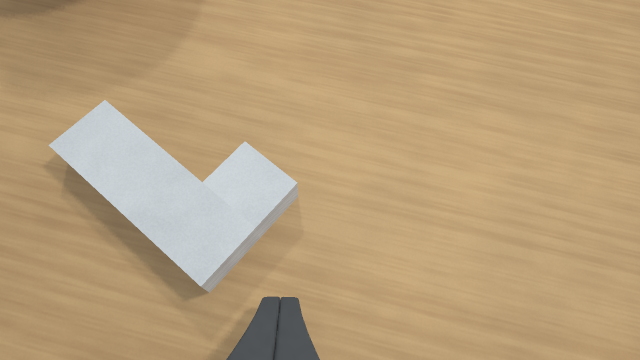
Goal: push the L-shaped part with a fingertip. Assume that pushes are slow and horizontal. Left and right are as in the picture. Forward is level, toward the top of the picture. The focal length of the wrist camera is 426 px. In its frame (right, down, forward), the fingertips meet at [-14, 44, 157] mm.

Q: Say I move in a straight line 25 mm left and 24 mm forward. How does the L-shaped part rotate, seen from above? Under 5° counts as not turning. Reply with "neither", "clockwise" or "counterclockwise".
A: neither
